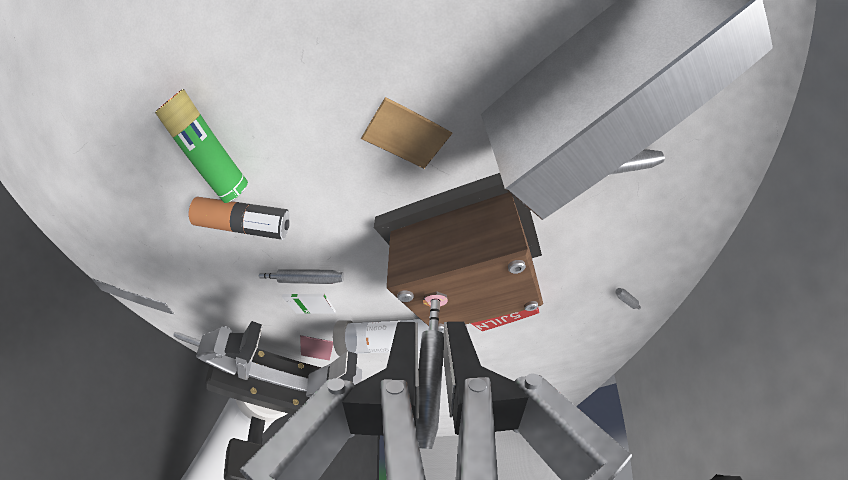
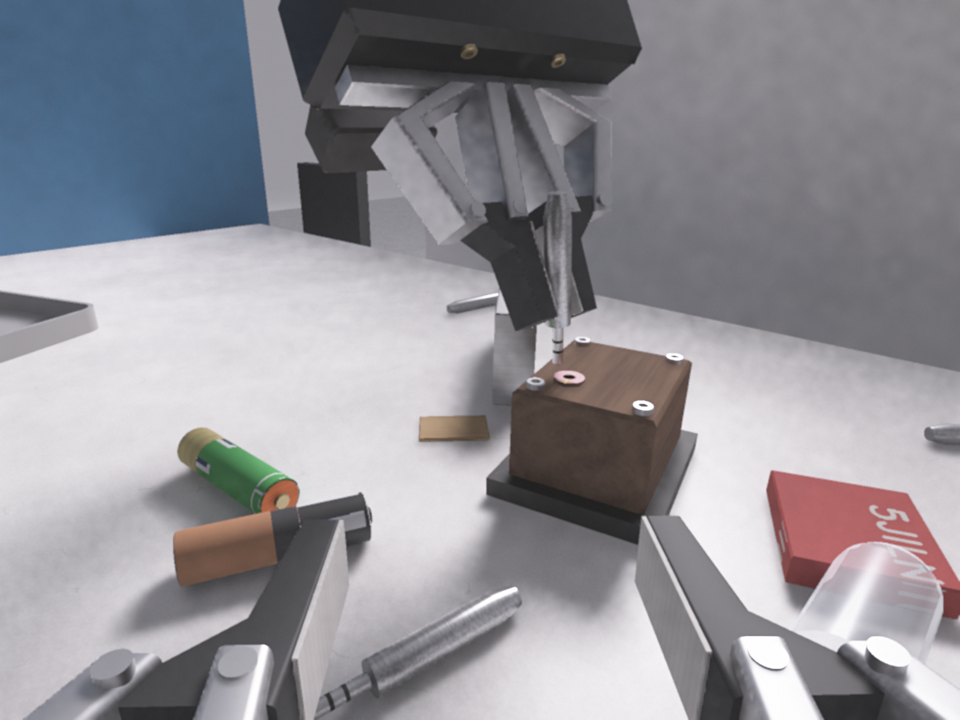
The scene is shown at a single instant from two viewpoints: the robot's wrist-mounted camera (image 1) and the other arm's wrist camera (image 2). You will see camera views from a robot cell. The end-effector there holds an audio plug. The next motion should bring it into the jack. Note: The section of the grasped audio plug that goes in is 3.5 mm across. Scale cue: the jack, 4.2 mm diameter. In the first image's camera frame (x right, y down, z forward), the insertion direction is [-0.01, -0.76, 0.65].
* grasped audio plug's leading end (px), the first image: x=435, y=300
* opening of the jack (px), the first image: x=435, y=301
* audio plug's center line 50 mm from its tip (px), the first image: x=424, y=435
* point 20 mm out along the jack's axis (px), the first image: x=436, y=347
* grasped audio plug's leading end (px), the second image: x=557, y=363
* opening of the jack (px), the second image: x=569, y=377
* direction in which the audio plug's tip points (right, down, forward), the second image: [0.06, 0.90, 0.43]
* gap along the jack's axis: 3 mm
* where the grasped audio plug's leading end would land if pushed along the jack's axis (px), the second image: x=557, y=371
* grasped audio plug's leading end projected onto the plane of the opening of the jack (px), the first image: x=435, y=294
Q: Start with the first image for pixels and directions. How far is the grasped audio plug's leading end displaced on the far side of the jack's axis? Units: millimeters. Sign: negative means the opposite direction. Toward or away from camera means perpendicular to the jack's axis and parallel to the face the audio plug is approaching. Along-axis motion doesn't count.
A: -5
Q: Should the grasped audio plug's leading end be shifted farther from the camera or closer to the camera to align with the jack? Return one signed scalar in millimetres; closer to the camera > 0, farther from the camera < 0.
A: -5
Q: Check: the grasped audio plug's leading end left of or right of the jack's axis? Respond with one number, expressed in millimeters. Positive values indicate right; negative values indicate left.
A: 0
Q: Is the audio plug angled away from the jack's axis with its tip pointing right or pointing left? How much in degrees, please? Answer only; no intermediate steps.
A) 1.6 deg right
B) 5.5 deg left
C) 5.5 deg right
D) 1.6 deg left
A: C
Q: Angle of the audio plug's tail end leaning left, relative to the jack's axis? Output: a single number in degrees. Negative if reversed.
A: +5.5
